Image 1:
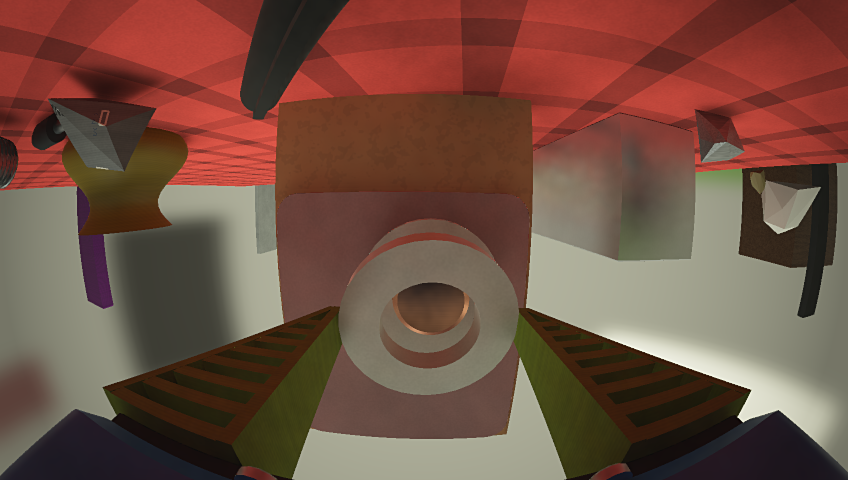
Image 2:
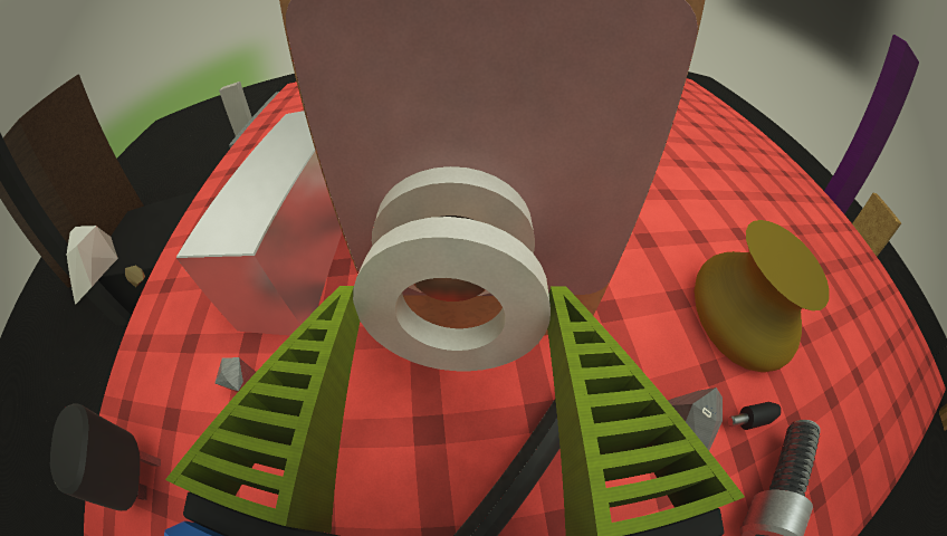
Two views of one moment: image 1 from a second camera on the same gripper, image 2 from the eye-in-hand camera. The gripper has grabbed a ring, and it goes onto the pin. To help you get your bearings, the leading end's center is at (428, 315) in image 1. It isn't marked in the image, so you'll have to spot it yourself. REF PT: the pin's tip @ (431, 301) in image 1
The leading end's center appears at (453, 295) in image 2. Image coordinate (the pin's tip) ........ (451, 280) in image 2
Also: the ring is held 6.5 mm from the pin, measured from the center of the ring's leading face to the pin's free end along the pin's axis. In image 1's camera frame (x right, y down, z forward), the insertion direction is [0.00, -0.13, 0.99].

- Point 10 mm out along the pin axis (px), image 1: (431, 313)
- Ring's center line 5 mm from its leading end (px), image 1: (429, 324)
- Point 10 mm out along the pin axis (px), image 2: (449, 311)
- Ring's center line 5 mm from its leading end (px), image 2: (450, 310)
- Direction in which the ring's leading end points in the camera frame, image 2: [0.07, -0.66, 0.75]
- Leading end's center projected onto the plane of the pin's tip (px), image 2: (453, 276)
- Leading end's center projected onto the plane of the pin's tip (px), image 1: (428, 307)
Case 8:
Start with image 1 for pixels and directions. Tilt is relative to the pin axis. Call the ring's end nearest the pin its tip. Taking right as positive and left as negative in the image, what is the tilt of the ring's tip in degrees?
-3°
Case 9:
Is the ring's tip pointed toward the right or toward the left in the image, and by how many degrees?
Toward the left, 3°
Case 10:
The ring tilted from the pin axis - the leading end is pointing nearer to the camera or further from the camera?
Nearer
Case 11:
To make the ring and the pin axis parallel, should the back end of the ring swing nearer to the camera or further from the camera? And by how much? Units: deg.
8° nearer
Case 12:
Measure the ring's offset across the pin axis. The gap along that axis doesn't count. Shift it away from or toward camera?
Toward
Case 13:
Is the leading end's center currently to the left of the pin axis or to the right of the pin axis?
Left
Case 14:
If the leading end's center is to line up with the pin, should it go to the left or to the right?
Right
